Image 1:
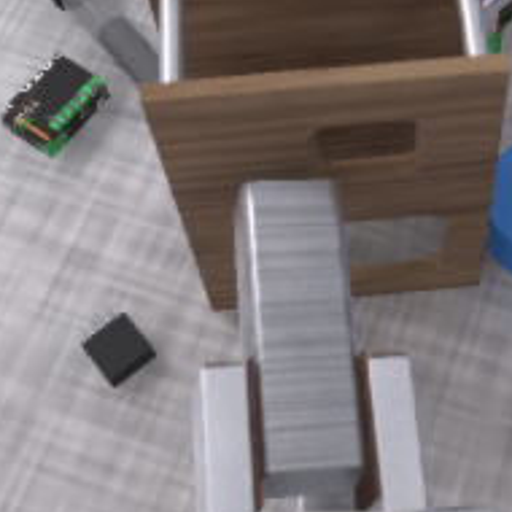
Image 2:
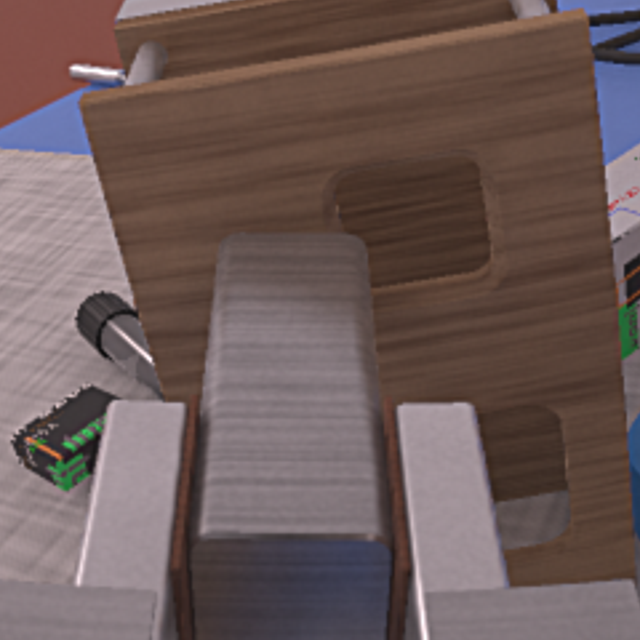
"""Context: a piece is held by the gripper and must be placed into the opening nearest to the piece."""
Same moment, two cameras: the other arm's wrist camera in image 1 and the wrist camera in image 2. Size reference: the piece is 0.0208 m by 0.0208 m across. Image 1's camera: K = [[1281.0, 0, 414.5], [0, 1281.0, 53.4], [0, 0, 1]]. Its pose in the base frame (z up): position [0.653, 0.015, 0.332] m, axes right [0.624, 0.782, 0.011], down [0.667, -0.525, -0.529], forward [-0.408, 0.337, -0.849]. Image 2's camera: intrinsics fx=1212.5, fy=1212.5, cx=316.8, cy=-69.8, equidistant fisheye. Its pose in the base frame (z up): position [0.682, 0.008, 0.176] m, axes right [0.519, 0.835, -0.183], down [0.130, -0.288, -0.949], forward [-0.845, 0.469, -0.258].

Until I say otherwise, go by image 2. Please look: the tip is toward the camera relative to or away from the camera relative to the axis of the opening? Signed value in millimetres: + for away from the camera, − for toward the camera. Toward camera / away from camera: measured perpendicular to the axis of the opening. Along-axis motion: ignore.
+4.0
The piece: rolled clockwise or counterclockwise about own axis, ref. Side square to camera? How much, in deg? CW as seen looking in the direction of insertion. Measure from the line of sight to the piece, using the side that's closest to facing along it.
0°
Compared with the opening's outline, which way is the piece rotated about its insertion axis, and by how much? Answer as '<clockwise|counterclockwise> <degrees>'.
clockwise 11
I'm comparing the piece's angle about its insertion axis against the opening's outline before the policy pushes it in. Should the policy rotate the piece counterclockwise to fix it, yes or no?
Yes.
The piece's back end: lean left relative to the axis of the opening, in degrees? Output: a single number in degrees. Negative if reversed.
-1
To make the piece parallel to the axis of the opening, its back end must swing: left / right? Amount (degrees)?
Left, 1°
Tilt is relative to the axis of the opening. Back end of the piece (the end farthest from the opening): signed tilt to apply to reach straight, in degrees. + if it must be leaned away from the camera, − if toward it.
-2°
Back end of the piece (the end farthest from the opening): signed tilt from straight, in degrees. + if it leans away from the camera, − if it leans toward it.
2°
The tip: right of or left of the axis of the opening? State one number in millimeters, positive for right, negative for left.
-18.2
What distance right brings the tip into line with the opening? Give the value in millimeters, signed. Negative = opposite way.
+18.2
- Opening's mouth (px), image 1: (368, 151)
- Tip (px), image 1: (285, 199)
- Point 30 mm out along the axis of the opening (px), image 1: (381, 281)
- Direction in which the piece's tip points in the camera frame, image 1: [-0.13, -0.86, 0.50]
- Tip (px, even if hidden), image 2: (292, 293)
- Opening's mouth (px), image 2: (416, 234)
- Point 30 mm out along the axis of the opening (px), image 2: (430, 350)
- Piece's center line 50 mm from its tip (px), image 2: (290, 543)
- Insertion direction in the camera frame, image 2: [0.01, -0.26, 0.96]
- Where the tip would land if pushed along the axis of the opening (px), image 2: (294, 261)
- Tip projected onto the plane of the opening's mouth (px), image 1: (283, 162)
